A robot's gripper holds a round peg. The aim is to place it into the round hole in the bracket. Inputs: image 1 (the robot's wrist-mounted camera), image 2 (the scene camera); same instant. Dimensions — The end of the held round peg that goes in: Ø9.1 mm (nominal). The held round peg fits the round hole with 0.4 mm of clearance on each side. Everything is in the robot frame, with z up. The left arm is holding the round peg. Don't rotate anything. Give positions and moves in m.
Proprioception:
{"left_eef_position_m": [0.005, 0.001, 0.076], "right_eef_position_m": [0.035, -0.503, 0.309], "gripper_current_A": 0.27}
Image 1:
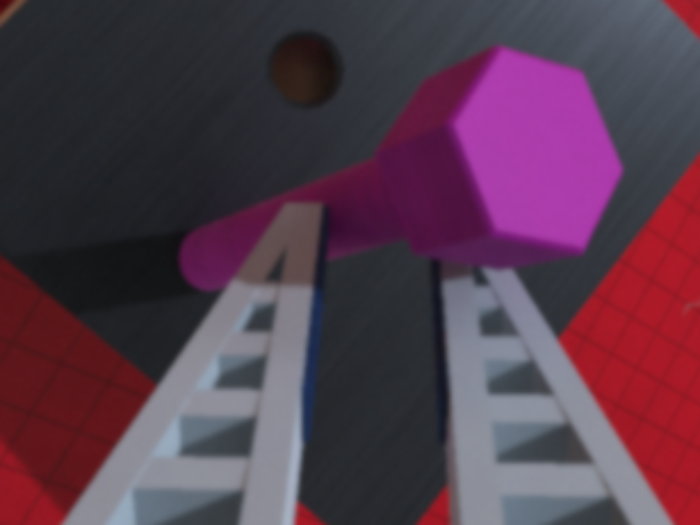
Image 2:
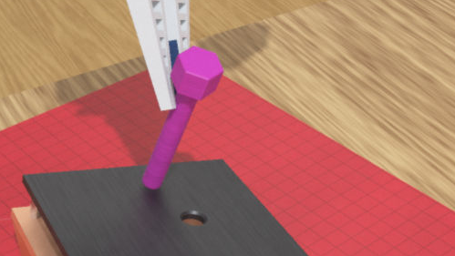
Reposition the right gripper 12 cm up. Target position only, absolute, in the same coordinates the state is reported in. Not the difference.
[0.035, -0.503, 0.429]
